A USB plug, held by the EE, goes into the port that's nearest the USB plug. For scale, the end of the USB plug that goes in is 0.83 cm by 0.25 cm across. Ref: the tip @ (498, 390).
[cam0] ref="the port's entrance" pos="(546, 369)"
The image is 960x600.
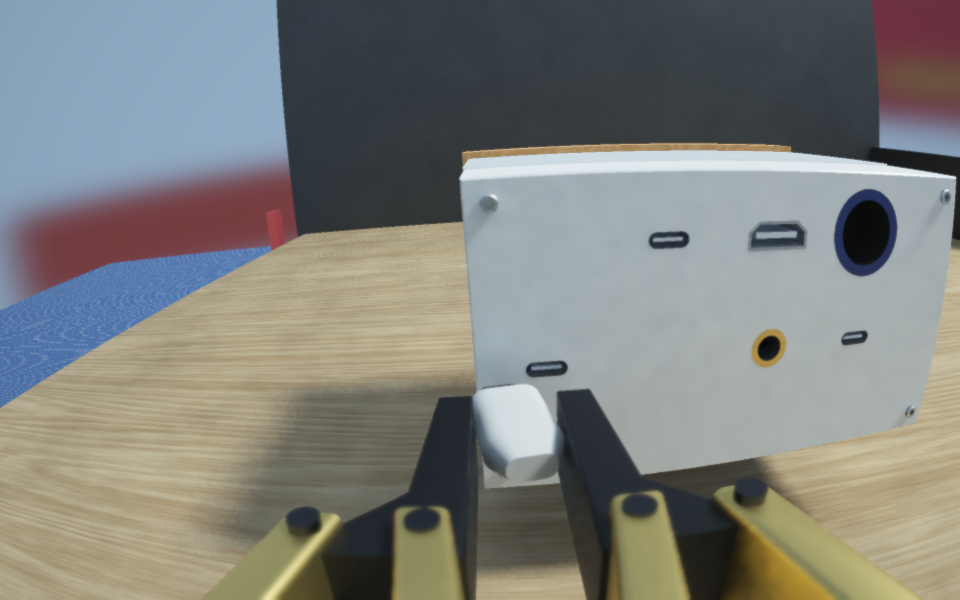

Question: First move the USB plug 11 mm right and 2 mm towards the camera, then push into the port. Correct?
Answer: Not yet. Swing the USB plug's tail end 9 degrees left, pivoting on its tip. Then make that move, and push it straight in.
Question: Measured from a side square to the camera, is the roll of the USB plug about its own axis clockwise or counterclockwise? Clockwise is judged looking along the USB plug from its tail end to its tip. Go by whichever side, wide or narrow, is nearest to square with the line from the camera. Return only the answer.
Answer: Clockwise
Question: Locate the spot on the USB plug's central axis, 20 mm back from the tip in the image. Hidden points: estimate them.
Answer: (517, 433)
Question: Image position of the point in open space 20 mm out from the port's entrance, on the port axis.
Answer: (558, 412)
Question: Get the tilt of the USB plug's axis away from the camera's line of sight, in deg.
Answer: 27
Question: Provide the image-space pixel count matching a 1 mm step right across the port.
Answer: 4.5
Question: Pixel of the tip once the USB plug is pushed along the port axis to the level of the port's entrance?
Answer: (498, 386)
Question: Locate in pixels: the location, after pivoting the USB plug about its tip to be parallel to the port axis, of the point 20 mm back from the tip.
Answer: (501, 437)
